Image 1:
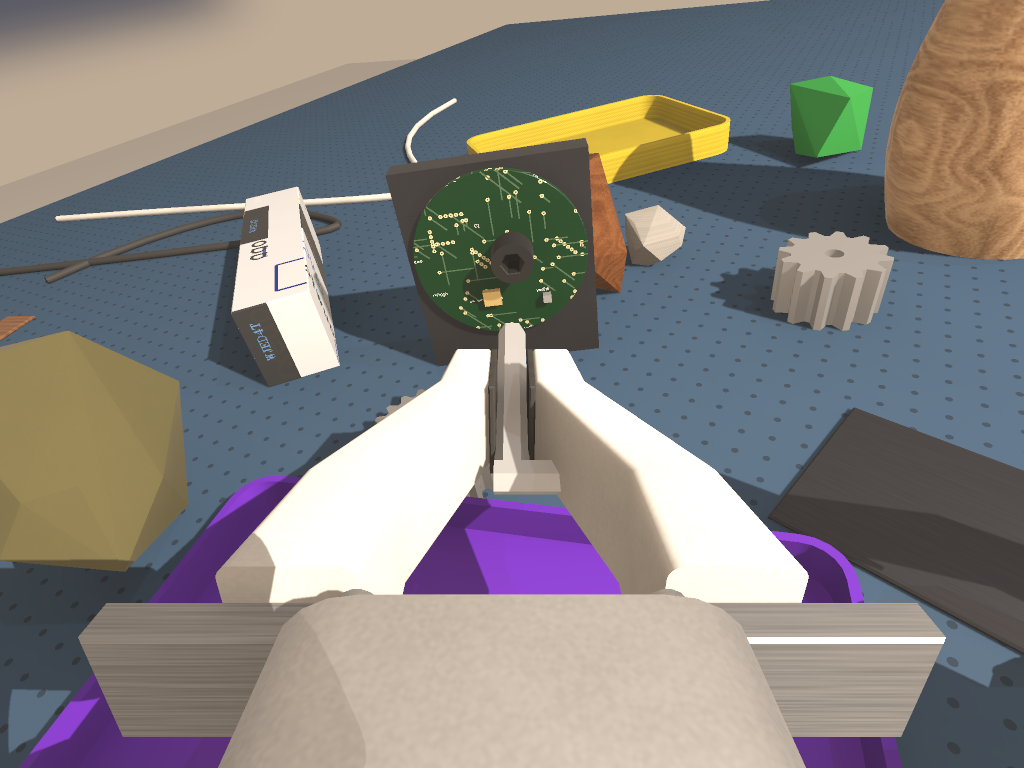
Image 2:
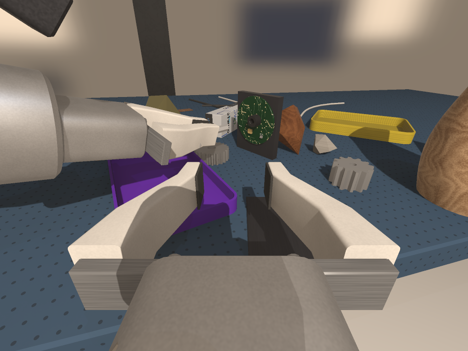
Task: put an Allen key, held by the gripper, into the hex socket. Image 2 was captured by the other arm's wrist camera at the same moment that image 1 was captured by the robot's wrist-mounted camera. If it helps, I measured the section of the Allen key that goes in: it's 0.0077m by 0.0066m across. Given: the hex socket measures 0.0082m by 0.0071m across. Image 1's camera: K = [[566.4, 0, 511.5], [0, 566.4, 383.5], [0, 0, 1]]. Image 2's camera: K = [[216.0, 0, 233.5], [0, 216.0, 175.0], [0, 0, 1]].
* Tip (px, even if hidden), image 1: (511, 331)
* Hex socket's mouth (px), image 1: (512, 264)
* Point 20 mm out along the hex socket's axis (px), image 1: (512, 292)
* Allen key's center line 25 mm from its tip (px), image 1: (511, 385)
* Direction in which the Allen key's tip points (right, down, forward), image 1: [0.00, -0.62, 0.78]
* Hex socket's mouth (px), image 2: (251, 121)
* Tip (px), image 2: (227, 127)
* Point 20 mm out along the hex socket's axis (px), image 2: (241, 124)
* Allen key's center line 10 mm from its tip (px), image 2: (220, 129)
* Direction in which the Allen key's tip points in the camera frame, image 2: [0.72, -0.33, 0.62]
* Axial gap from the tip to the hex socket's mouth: 43.9 mm
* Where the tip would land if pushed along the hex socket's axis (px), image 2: (251, 120)
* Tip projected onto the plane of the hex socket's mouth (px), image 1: (511, 262)

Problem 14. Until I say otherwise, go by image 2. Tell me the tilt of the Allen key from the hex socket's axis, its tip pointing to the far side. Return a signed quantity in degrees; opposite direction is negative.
0

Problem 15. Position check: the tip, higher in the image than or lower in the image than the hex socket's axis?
Higher

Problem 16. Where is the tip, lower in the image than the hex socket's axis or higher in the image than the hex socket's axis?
Higher

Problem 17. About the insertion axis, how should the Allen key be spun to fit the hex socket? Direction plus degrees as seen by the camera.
CCW 8°

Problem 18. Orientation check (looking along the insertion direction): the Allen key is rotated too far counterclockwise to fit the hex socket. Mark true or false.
False

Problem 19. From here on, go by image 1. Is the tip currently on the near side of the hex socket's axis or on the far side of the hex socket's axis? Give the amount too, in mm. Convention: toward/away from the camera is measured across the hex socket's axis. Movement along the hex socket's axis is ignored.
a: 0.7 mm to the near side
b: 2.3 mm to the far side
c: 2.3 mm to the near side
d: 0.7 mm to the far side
a

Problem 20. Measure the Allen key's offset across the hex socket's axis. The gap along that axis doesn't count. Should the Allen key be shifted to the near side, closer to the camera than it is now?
No
